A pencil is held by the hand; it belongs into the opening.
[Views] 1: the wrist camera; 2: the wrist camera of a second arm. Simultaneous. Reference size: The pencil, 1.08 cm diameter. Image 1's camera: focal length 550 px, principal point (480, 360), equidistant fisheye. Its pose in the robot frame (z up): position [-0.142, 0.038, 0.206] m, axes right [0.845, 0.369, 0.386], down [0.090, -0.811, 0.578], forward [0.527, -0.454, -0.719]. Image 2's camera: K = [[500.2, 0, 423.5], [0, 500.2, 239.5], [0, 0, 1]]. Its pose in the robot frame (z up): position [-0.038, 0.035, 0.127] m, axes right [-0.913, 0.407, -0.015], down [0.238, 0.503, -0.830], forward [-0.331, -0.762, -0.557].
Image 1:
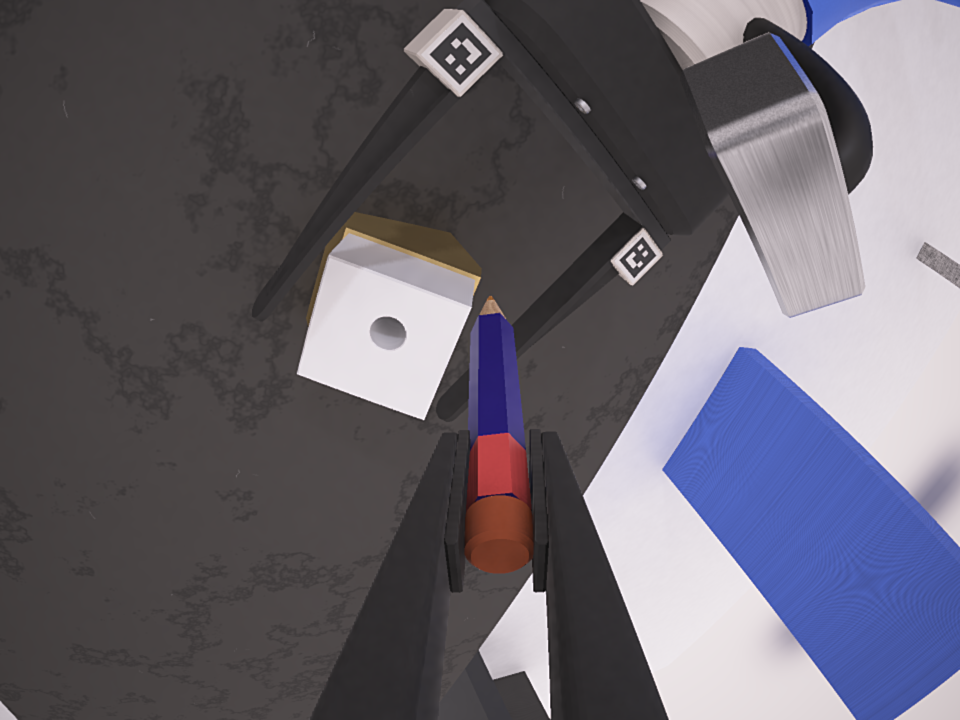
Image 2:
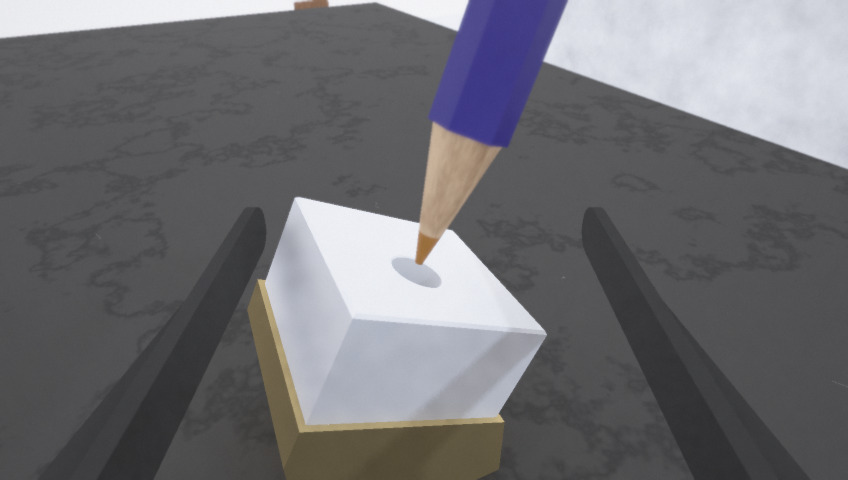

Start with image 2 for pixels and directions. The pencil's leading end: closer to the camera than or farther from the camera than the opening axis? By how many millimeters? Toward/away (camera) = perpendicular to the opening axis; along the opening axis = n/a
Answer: 41 mm closer

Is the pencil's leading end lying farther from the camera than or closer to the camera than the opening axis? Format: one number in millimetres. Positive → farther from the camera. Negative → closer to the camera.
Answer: -41

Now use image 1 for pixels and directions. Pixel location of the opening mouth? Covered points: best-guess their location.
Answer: (387, 333)

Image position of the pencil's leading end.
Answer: (490, 297)

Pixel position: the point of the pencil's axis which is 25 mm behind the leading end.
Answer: (492, 341)

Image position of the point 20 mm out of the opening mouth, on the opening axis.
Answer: (375, 362)

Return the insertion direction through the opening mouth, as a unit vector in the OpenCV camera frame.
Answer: [0.04, -0.48, 0.88]

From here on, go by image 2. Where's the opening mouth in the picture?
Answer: (417, 270)

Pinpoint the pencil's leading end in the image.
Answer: (418, 263)

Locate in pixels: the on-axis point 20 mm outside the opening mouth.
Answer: (454, 194)

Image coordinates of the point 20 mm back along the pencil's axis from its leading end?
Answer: (470, 126)

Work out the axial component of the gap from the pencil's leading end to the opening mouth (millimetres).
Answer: 19

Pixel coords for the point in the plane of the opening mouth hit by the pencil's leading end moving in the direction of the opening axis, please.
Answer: (369, 367)

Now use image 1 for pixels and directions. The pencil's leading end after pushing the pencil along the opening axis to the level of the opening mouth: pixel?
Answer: (491, 275)
